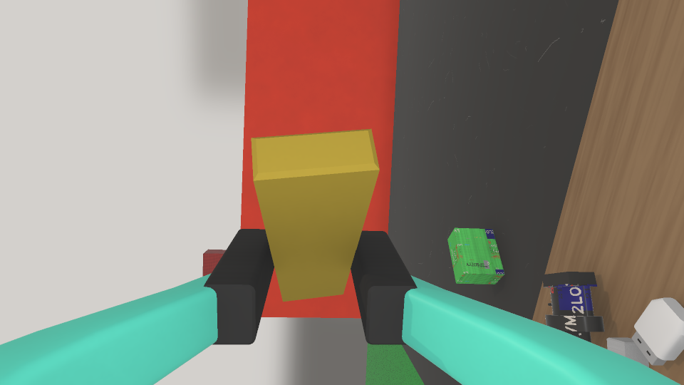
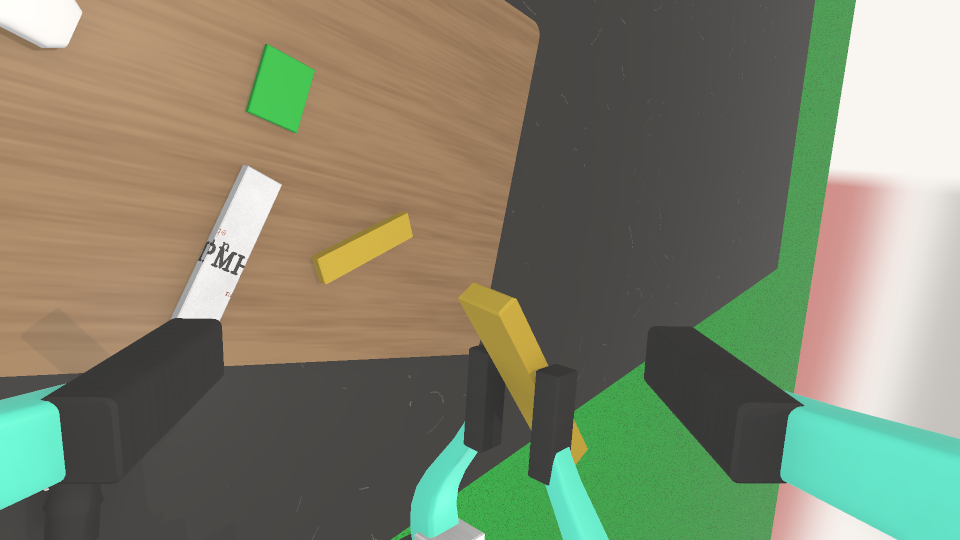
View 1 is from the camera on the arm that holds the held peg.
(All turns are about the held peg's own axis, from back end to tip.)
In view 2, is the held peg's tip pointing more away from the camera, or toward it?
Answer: toward
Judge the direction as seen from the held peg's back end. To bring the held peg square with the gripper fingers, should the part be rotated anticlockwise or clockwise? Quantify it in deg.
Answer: clockwise, 7 degrees
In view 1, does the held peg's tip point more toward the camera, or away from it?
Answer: away
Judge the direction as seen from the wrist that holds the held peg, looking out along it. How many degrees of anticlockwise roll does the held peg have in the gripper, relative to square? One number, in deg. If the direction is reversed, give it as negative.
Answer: 7
